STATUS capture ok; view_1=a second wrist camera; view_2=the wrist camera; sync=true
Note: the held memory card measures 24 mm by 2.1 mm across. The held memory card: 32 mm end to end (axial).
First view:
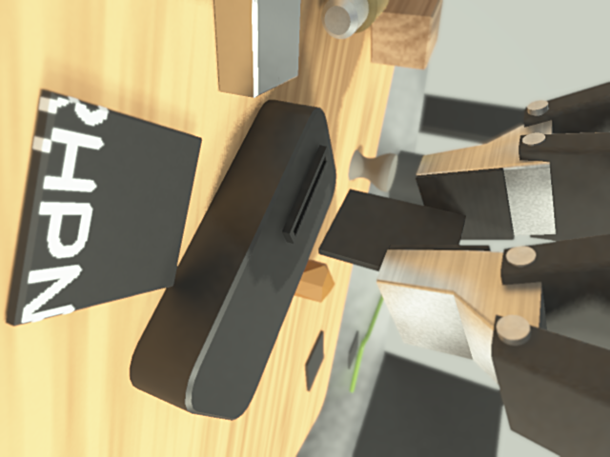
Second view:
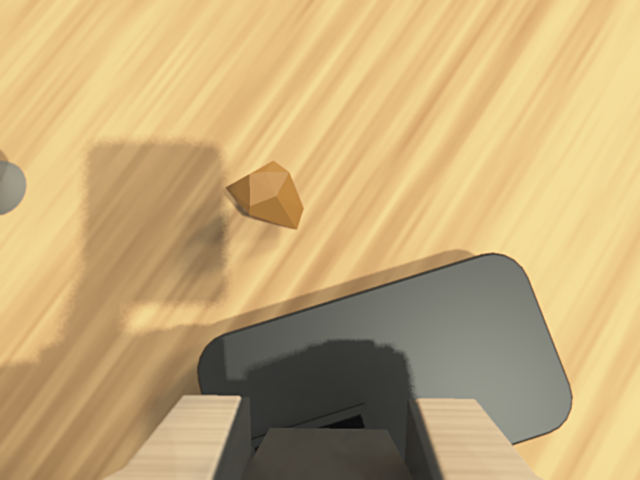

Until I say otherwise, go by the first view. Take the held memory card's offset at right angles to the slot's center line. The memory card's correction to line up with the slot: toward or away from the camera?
Away
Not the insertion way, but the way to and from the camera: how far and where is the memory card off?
0.7 mm too close to the camera
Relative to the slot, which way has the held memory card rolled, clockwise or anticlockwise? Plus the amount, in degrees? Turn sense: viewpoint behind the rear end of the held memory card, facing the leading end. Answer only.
clockwise, 17 degrees
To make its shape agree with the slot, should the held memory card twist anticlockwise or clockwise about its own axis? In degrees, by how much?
anticlockwise, 17 degrees
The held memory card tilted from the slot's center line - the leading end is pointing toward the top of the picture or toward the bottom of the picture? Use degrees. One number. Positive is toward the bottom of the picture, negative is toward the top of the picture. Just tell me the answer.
0
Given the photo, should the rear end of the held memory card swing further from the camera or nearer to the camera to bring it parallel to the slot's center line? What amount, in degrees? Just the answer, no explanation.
0 degrees
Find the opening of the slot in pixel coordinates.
[311, 194]
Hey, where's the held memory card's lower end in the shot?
[334, 219]
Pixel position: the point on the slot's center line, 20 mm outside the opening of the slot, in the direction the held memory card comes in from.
[382, 211]
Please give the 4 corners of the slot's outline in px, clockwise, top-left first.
[325, 154], [327, 161], [295, 236], [293, 230]
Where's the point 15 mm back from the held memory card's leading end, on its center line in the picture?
[389, 233]
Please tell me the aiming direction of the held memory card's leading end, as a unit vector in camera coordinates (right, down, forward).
[-0.92, -0.25, 0.30]
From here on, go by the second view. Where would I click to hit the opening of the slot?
[309, 438]
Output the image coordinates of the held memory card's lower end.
[328, 433]
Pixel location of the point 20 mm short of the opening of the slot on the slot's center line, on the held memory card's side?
[304, 467]
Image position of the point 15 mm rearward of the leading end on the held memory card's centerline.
[328, 455]
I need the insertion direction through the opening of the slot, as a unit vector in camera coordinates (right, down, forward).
[0.02, 0.17, 0.98]
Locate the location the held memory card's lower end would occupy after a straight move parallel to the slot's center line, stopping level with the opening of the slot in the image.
[328, 424]
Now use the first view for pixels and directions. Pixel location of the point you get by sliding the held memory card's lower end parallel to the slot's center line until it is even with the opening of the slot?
[305, 212]
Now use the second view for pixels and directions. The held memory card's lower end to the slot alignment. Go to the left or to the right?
left
